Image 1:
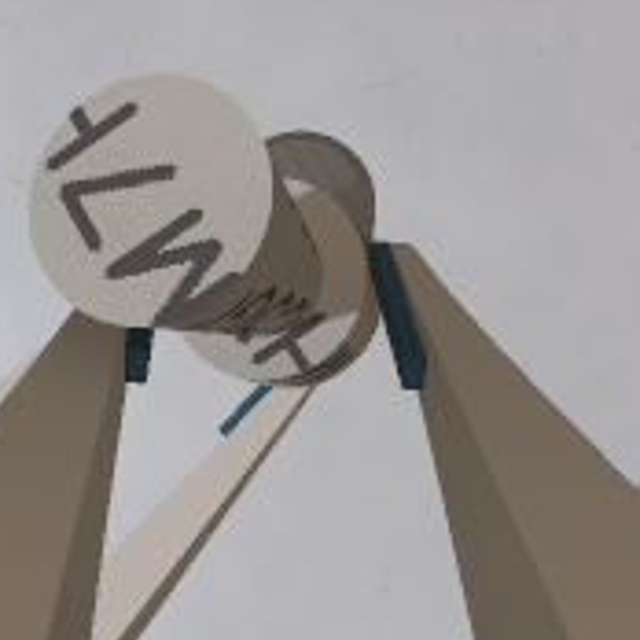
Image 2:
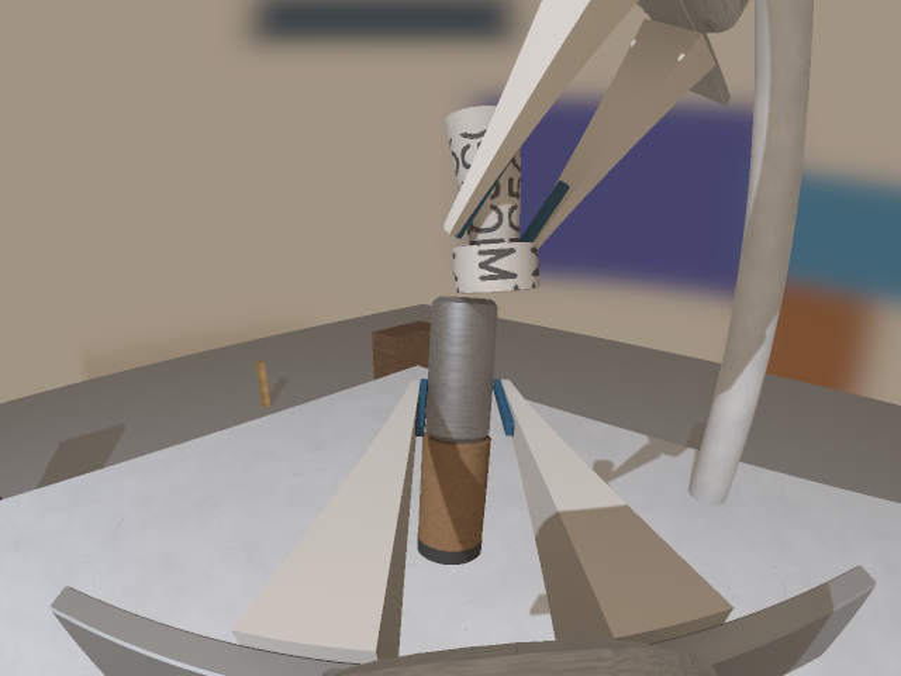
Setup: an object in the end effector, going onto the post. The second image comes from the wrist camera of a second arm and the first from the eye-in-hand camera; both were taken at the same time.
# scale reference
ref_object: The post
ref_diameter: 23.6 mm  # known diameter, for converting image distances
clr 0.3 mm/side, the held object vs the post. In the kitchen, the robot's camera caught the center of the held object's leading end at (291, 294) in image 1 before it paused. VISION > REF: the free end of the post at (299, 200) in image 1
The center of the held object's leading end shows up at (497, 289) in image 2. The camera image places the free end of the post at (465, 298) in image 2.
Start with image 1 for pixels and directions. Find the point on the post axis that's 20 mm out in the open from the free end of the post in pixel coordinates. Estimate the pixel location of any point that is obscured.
(292, 163)
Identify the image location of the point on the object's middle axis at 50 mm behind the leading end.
(174, 216)
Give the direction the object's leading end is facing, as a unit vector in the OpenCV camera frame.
[0.27, 0.33, 0.90]
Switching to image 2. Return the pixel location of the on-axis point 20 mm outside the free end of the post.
(468, 243)
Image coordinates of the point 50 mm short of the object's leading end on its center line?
(485, 142)
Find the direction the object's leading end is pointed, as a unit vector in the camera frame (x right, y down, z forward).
[0.08, 0.98, 0.18]
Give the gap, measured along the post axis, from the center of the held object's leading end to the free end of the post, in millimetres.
3 mm
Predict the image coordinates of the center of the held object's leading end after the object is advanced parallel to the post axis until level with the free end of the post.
(497, 298)
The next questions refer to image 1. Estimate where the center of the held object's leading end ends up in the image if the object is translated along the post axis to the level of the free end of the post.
(292, 298)
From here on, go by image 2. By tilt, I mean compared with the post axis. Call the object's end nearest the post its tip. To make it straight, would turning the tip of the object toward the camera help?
Yes
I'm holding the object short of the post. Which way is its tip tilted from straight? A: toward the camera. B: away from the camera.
B
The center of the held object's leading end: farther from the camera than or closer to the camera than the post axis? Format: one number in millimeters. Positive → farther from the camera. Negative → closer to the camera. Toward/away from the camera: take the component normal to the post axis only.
-11
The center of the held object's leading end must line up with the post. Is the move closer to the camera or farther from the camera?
Farther
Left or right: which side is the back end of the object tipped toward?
Left
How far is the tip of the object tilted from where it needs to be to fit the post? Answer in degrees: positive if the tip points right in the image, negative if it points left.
+7°
